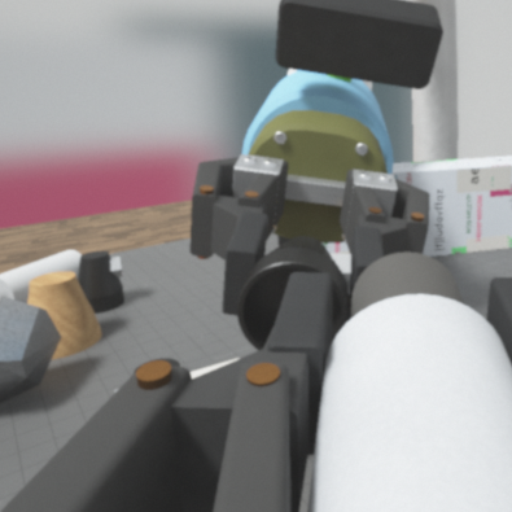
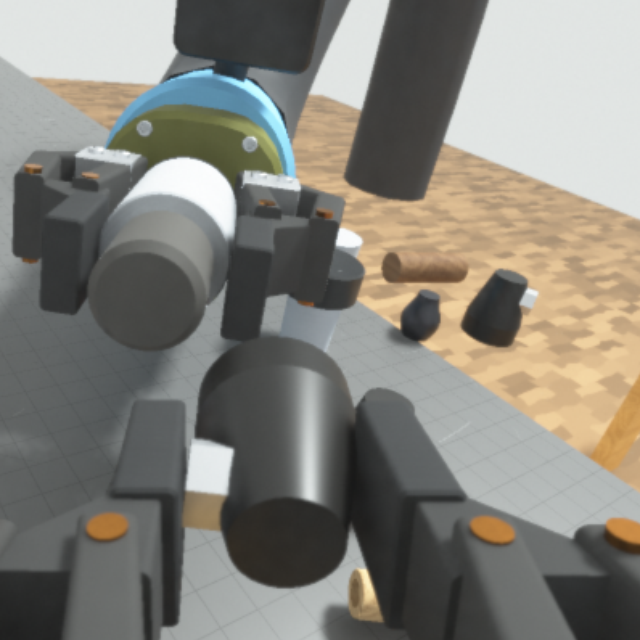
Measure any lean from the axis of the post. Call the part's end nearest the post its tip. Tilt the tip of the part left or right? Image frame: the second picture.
Right
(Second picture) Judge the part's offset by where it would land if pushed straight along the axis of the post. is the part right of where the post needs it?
yes
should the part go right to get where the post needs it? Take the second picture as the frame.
no
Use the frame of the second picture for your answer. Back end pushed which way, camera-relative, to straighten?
Toward the camera.
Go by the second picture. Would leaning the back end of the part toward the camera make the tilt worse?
No
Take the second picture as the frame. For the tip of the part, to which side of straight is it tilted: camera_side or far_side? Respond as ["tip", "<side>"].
["tip", "camera_side"]
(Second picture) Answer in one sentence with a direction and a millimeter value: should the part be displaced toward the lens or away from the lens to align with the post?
It should be displaced 11.7 mm toward the lens.
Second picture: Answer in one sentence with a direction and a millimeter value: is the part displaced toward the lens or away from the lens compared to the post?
It is displaced 11.7 mm away from the lens.
